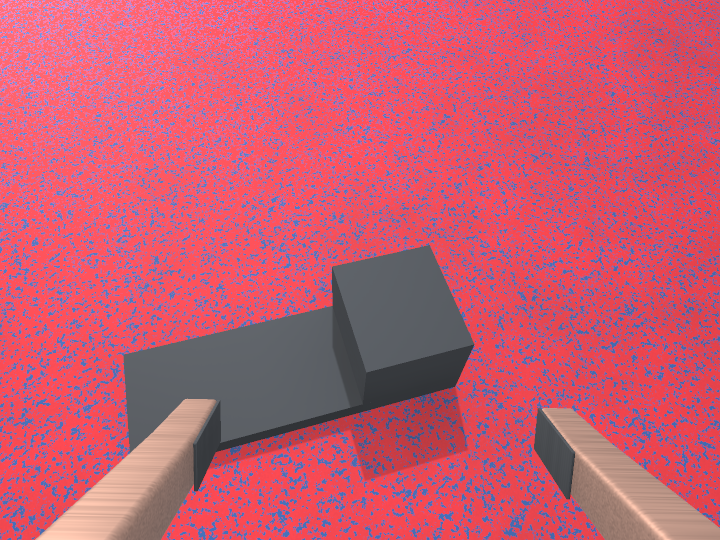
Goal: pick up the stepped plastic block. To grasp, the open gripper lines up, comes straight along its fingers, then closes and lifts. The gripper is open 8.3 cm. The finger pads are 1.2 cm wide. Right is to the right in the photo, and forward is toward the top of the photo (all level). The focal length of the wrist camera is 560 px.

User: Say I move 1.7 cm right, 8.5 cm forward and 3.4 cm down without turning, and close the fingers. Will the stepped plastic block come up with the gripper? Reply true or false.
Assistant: false

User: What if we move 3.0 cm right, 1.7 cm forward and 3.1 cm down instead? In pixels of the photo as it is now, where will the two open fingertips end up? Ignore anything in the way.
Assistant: (337, 402) and (590, 409)

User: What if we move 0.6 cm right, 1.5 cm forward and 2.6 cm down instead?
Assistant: (261, 402) and (522, 408)

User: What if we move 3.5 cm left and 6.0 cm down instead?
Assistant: (147, 478) and (385, 483)

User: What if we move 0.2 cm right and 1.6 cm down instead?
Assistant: (235, 439) and (524, 446)

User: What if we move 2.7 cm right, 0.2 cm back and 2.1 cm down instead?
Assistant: (323, 452) and (605, 459)

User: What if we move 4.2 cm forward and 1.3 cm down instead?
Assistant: (245, 307) and (501, 315)

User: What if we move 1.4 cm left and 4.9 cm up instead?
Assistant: (103, 329) and (540, 342)
